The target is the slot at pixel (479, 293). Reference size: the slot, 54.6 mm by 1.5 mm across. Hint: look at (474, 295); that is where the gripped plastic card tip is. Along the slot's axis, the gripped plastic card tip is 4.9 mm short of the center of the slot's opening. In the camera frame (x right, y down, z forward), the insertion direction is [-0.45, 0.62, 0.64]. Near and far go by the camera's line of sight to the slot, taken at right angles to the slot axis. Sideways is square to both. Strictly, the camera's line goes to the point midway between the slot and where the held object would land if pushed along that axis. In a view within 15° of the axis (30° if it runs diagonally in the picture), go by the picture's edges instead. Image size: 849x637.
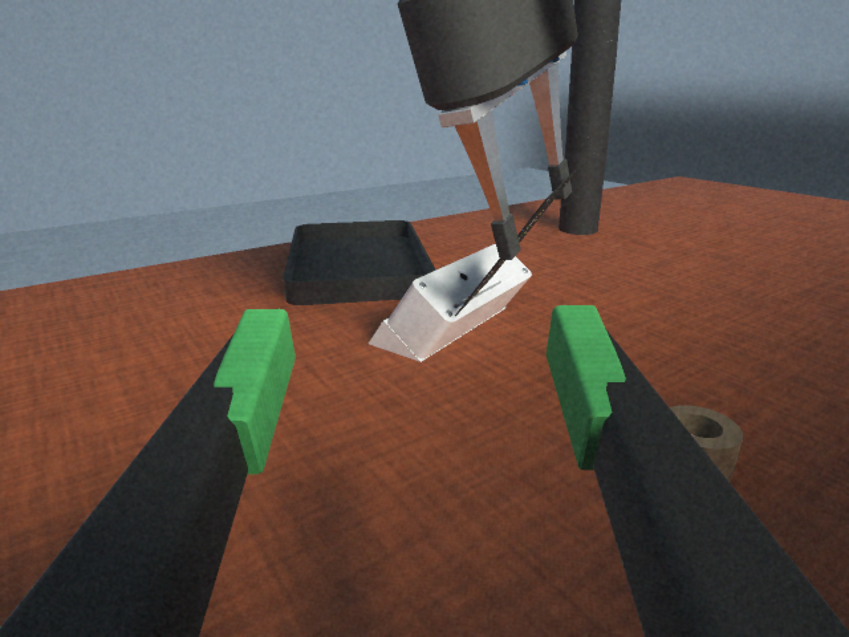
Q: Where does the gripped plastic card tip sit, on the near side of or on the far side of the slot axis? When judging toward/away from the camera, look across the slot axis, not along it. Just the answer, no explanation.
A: near side
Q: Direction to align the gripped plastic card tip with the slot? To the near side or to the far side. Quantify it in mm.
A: 12.6 mm to the far side
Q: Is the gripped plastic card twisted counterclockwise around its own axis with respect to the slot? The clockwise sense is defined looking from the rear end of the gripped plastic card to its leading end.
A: yes
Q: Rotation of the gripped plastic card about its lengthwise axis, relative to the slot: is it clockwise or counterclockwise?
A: counterclockwise
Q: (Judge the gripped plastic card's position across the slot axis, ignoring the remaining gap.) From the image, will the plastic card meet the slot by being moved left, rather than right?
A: No
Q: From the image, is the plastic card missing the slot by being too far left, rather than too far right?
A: Yes
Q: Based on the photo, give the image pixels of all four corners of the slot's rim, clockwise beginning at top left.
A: (454, 305), (500, 280), (501, 281), (456, 307)
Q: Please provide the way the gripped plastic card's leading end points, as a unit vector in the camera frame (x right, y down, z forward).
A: [-0.45, 0.62, 0.64]
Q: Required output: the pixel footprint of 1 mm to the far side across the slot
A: 0.9
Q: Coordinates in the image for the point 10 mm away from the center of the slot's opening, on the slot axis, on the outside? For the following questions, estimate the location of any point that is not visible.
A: (488, 282)
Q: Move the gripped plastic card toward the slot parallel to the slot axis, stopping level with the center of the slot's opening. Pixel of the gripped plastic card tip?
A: (470, 301)
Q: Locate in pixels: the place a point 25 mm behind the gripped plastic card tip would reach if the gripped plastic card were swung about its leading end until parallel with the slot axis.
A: (497, 266)
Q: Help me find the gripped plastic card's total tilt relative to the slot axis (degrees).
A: 0
